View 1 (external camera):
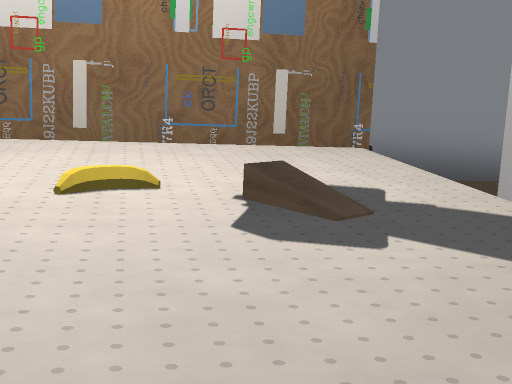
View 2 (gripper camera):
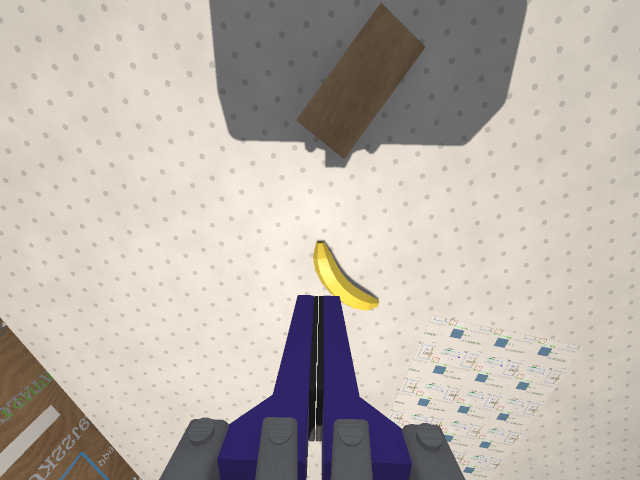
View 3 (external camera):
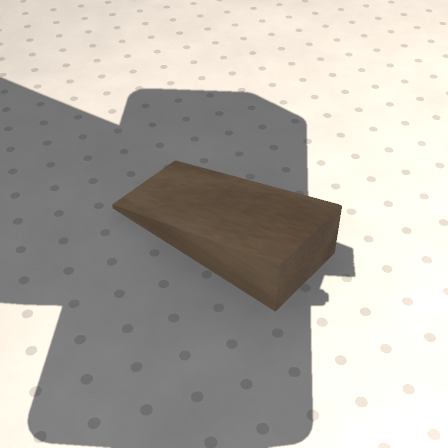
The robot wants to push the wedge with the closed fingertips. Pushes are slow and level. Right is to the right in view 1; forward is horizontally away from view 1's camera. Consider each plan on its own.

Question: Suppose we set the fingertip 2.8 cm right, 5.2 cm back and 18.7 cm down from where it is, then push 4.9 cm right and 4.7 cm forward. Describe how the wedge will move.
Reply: It slides, and turns clockwise by about 35° (seen from above).

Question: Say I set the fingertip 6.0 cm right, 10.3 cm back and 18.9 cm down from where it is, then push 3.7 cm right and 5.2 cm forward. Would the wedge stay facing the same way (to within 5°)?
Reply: No.

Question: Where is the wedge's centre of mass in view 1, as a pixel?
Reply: (293, 191)

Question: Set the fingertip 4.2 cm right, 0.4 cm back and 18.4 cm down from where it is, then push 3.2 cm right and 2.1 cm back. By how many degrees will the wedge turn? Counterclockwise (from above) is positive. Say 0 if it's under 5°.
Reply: 0

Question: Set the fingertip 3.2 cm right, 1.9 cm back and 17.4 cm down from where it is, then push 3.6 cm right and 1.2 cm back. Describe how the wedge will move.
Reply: It slides along with almost no turn.

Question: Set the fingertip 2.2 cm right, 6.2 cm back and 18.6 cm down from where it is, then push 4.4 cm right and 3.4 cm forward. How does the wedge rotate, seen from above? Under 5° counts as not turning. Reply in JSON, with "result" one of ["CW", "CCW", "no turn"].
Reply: {"result": "CW"}

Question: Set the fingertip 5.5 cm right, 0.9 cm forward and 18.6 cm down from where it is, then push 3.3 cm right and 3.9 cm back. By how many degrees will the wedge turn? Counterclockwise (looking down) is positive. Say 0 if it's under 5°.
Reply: 0

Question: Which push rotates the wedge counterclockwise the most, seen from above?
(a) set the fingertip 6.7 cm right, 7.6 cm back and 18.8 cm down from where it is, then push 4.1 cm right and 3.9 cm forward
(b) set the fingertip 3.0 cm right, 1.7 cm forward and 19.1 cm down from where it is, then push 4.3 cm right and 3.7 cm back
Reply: (a)

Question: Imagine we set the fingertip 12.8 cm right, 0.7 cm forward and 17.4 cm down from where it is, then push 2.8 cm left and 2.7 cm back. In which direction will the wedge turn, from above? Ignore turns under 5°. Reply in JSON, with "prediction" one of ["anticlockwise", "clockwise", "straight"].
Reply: {"prediction": "anticlockwise"}
